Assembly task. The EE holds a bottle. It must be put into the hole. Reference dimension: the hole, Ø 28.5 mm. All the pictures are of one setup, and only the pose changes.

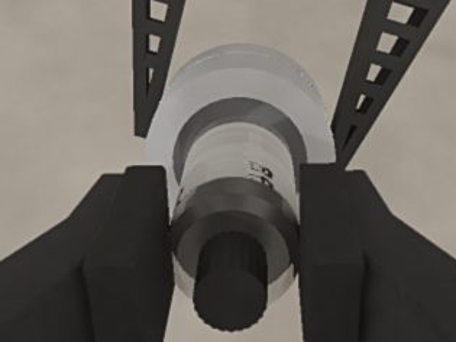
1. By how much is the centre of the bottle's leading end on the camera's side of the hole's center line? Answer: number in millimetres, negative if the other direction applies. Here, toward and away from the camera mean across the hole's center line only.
0.0

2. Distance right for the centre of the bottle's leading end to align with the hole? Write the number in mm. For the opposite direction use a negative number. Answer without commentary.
0.0

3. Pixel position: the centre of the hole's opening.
(240, 163)

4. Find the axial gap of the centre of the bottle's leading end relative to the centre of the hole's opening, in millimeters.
0.2 mm

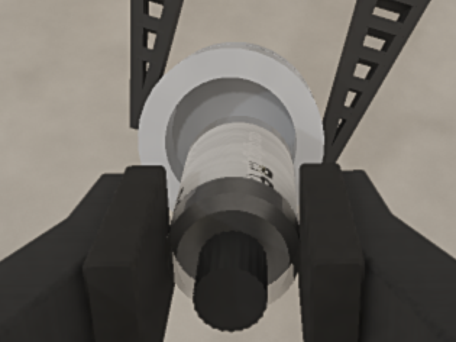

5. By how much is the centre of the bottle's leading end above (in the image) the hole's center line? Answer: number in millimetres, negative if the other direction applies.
-3.1

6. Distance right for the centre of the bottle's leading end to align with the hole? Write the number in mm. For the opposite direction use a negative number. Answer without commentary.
-2.2

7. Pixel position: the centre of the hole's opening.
(230, 144)

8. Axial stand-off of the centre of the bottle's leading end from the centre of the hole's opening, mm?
Hard to tell when looking along the axis: roughly 0 to 17 mm. A look from the side would help.
